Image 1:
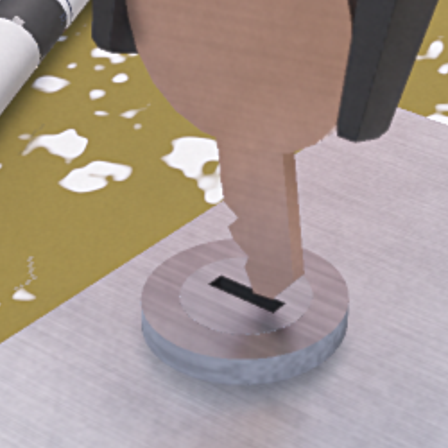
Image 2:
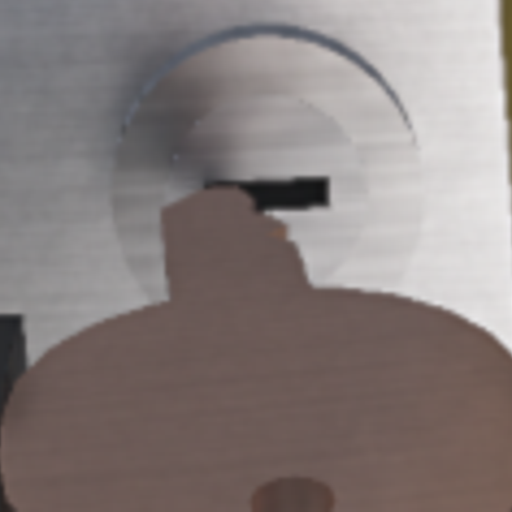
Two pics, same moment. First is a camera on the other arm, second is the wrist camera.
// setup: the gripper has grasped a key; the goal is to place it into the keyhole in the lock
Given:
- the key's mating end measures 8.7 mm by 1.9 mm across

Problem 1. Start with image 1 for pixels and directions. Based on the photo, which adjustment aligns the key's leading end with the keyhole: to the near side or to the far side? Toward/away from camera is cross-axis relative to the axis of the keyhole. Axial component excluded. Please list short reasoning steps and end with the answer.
Image 1: tip at (268, 291), keyhole at (246, 294)
Image 2: tip at (218, 201), keyhole at (267, 195)
Let g be the gap along the axis, d the offset away from image 1's camera, and s the offset to the right in image 1
s ≈ 2.4 mm
In image 1 it looks 0.3 mm out along the axis: 0.81 g + 0.59 d - 0.01 s = 0.3
In image 2 it looks -3.5 mm across the axis (right is positive): 0.66 d - 0.75 s = -3.5
Solving: g = 2.3 mm, d = -2.6 mm
Final answer: Far side
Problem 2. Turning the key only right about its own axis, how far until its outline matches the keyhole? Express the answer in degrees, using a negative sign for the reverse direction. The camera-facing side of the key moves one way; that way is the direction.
+1
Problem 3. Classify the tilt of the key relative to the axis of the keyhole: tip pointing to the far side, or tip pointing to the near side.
Near side
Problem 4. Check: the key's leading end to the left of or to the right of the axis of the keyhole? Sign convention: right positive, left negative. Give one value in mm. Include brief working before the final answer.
Tip at (268, 291), keyhole at (246, 294)
Gap along the axis ≈ 2.2 mm
Pushed straight in, it lands at (268, 307)
Its miss has a component of 22.0 px right
Scale that way ≈ 9.08 px/mm
Offset = 22.0 / 9.08 = 2.4 mm
Final answer: +2.4
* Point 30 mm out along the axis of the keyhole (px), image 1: (251, 49)
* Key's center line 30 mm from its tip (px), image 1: (243, 32)
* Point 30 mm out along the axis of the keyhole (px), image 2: (262, 412)
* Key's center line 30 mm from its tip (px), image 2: (267, 417)
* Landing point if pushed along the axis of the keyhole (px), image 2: (219, 189)
